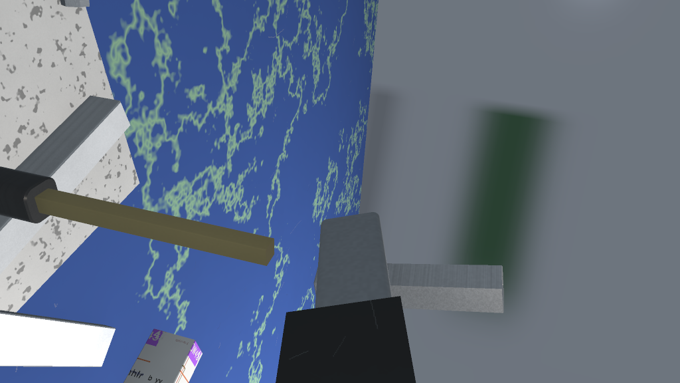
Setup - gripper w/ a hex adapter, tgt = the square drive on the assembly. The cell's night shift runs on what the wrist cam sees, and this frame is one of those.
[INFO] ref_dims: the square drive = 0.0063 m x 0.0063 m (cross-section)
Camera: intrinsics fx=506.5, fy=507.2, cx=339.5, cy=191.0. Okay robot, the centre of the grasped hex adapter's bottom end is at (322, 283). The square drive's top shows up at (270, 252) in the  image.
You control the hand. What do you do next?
Tilt the hex adapter's rear end 11° toward the bottom of the picture and 10° to the far side, pivoting on its leading end. Twist it 20° clockwise, as seen from its rear end. Shift the hex adapter 5.4 mm toward the top of the picture and 5.4 mm to the far side. Then push it straight on.
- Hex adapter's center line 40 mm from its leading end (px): (467, 287)
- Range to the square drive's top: 15.5 cm
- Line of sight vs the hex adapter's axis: 69°
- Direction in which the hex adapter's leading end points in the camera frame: [-0.94, 0.03, 0.33]
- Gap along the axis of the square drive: 18.8 mm
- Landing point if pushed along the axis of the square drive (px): (260, 268)
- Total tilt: 14°
